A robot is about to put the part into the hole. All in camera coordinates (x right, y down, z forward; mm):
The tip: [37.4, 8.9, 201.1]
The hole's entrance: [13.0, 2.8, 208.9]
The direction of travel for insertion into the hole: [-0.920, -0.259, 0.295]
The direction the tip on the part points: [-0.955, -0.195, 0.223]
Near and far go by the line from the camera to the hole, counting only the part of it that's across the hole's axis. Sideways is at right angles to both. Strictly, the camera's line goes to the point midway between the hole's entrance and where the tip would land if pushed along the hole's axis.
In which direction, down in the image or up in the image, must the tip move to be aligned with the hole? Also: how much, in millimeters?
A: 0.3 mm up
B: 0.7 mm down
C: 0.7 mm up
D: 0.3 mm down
B

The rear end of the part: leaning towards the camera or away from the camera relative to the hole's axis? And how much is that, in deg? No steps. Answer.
away, 4°

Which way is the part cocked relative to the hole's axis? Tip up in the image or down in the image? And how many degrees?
down, 4°
